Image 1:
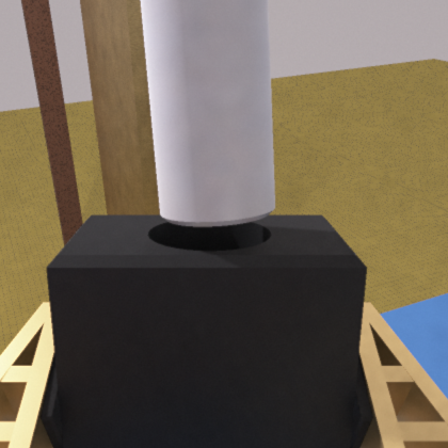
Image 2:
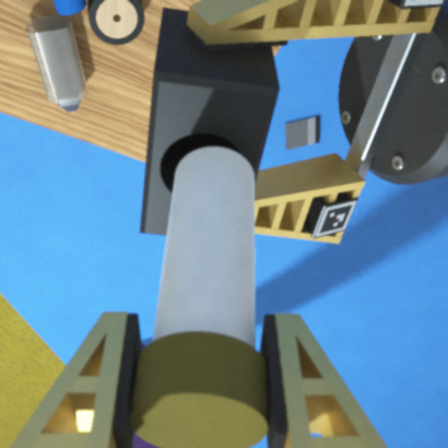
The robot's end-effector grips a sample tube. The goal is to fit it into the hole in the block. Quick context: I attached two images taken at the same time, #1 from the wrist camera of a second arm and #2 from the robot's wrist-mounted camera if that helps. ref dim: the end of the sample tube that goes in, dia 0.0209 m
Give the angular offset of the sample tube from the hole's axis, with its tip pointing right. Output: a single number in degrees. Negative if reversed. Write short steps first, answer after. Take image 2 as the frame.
Tip at [214, 176]
50 mm back along its center line: [204, 333]
If it were straight, that would be at [217, 324]
The difference has a component of 12.7 px left
At about 4.9 px/mm, that's 12.7 / 4.9 = 2.6 mm
Its back end leans asin(2.6 / 50) = 3° that way, so its tip points right
Answer: 3
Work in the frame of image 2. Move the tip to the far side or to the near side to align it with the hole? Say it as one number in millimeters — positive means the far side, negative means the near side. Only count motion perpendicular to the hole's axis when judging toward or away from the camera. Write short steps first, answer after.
Image 2: tip at [214, 176], hole at [202, 170]
Image 1: tip at [217, 214], hole at [209, 232]
Let g be the gap along the axis, d the offset away from image 2's camera, and s the offset to the right in image 2
s ≈ 3.3 mm
In image 2 it looks 1.6 mm out along the axis: 0.58 g + 0.81 d - 0.01 s = 1.6
In image 1 it looks 3.2 mm out along the axis: 0.96 g - 0.04 d - 0.27 s = 3.2
Solving: g = 4.2 mm, d = -1.0 mm
Answer: 1.0
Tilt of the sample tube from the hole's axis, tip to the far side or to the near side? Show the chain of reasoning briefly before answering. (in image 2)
Tip at [214, 176]
50 mm back along its center line: [204, 333]
If it were straight, that would be at [217, 324]
The difference has a component of 9.4 px to the far side
At about 3.06 px/mm, that's 9.4 / 3.06 = 3.1 mm
Its back end leans asin(3.1 / 50) = 4° that way, so its tip points to the near side
Answer: near side
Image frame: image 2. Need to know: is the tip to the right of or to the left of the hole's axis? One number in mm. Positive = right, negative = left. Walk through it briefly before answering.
Tip at [214, 176], hole at [202, 170]
Gap along the axis ≈ 4.2 mm
Pushed straight in, it lands at [214, 167]
Its miss has a component of 12.1 px right
Scale that way ≈ 3.68 px/mm
Offset = 12.1 / 3.68 = 3.3 mm
Answer: 3.3
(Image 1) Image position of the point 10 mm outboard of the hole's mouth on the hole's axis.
[209, 180]
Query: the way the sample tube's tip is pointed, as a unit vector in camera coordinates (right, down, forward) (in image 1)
[0.07, 0.96, 0.27]
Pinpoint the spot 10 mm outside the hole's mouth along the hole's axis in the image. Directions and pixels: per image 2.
[202, 193]
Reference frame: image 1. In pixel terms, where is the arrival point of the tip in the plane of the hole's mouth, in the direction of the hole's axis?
[217, 237]
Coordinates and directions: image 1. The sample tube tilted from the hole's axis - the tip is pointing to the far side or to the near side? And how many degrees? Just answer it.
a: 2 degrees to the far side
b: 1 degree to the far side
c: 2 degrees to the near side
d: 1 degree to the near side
c
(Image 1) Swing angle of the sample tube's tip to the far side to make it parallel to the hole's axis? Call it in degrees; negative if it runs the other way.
2
